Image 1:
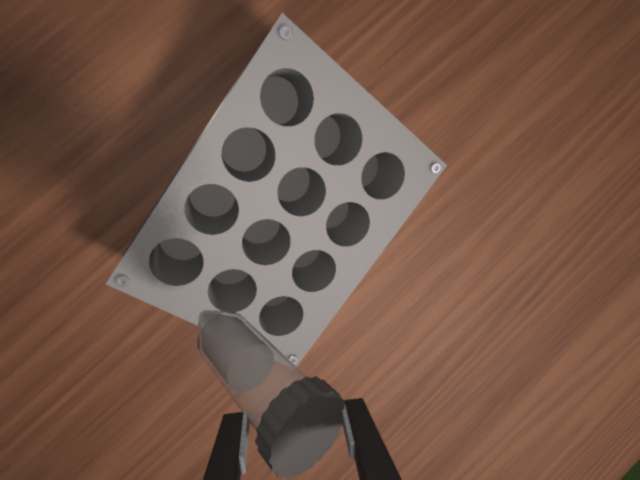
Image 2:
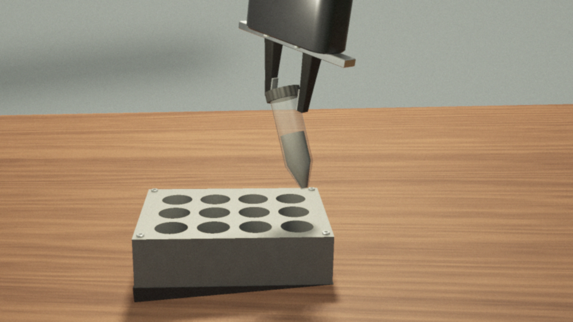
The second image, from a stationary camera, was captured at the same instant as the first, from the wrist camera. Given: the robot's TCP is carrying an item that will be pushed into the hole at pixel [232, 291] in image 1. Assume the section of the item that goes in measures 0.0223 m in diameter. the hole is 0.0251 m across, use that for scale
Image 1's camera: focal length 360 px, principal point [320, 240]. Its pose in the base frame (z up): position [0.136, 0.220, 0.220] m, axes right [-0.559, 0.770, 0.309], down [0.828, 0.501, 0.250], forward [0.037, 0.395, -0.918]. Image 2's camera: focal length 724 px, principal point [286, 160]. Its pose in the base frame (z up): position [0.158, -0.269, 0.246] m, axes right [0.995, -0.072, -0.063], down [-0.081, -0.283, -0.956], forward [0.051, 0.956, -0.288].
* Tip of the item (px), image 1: [204, 315]
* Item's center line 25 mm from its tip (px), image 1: [228, 342]
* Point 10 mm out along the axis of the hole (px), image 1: [233, 300]
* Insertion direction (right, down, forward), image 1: [-0.26, -0.31, 0.91]
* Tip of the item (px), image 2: [304, 189]
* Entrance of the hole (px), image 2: [293, 211]
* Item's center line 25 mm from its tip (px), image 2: [297, 157]
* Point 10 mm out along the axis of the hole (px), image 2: [293, 199]
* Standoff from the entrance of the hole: 22.9 mm
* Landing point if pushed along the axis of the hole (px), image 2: [304, 216]
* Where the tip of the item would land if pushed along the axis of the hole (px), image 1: [205, 293]

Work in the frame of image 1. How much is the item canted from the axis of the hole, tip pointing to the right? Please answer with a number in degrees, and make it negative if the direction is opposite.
-23

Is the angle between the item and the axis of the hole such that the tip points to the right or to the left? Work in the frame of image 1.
Left

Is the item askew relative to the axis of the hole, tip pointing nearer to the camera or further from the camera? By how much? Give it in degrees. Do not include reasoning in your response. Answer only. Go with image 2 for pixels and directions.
Nearer, 19 deg
